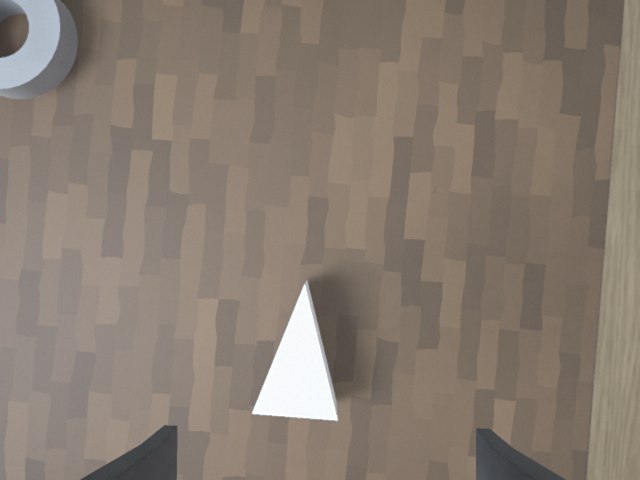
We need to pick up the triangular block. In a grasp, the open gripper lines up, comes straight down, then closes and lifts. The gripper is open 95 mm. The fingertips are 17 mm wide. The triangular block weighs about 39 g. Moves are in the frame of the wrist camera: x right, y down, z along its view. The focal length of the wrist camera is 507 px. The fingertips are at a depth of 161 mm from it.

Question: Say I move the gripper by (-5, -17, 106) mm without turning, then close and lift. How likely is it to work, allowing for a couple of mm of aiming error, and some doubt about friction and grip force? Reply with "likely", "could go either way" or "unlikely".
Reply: likely

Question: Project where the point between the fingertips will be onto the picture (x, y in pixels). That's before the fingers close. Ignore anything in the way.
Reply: (314, 336)

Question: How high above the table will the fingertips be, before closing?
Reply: 16 mm

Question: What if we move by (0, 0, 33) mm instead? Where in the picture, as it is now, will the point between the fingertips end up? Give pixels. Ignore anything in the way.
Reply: (324, 417)

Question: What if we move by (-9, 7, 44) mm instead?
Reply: (303, 426)

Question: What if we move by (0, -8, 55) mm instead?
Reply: (324, 380)

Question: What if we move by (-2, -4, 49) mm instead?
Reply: (319, 395)
